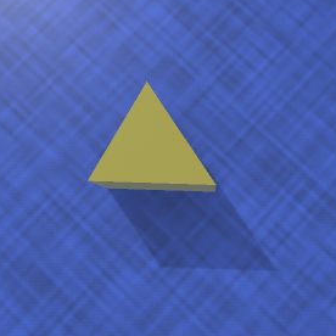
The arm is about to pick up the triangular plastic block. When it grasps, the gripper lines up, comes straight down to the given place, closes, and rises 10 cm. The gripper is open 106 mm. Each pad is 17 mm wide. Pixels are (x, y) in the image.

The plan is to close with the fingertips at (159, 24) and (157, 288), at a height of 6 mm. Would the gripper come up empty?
No.
